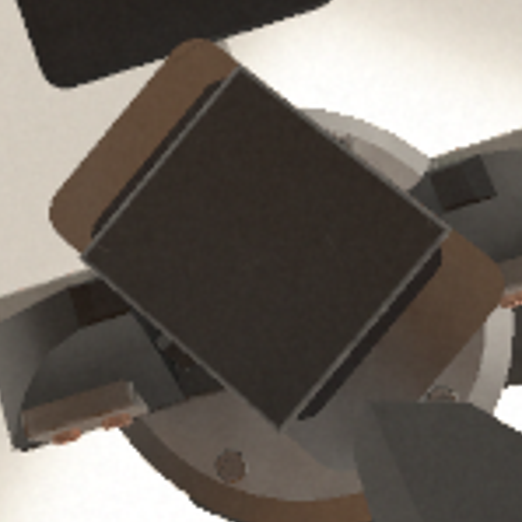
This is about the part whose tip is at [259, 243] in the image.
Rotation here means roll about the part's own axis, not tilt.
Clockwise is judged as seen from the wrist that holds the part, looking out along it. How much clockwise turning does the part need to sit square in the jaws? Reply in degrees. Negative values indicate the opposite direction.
-32

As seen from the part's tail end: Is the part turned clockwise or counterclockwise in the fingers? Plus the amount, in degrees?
32 deg clockwise
